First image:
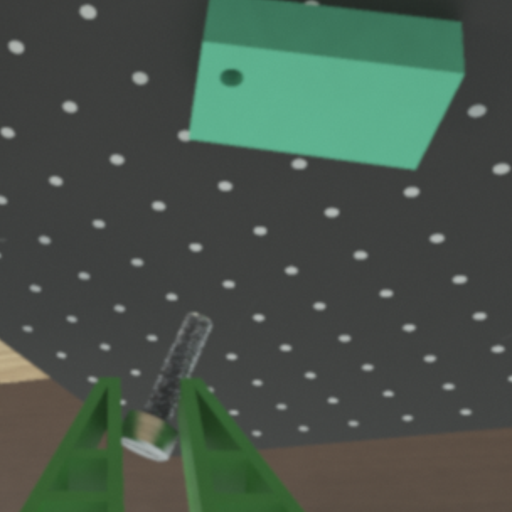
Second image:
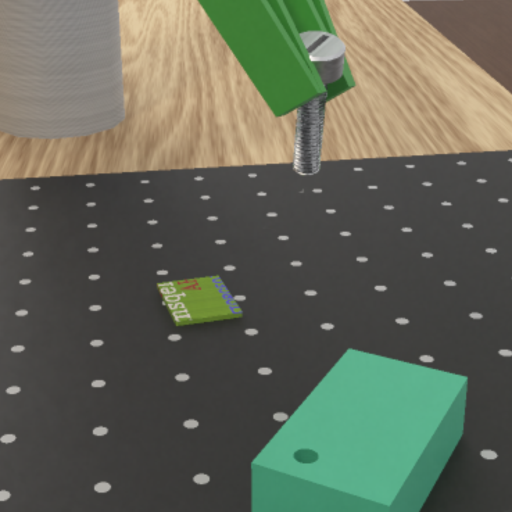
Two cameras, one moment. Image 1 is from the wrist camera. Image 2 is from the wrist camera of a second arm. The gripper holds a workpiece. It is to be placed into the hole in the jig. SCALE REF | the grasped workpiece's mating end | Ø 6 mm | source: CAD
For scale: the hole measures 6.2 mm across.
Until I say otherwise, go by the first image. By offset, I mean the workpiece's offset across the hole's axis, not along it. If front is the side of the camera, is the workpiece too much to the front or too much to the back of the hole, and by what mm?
Too much to the front, 1 mm.
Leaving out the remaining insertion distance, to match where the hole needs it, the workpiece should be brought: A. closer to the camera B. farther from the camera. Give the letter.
B
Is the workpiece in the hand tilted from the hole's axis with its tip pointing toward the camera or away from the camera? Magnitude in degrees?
toward, 9.5°
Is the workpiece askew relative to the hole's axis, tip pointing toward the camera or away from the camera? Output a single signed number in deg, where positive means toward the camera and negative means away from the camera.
9.5
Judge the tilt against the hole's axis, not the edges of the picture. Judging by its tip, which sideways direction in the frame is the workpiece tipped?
Right
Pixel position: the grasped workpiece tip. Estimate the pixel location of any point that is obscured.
(199, 319)
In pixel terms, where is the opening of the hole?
(231, 78)
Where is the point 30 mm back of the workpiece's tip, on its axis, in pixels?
(143, 445)
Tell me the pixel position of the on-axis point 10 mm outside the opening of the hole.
(227, 105)
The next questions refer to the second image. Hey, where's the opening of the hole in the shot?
(306, 456)
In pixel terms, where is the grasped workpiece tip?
(306, 168)
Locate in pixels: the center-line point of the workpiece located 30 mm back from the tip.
(316, 47)
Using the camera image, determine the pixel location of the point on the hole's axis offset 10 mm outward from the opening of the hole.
(306, 421)
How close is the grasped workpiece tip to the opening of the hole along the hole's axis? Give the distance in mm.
75 mm
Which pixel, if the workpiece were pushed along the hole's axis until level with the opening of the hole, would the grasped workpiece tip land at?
(300, 454)
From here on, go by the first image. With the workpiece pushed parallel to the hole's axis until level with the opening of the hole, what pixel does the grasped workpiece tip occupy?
(232, 73)
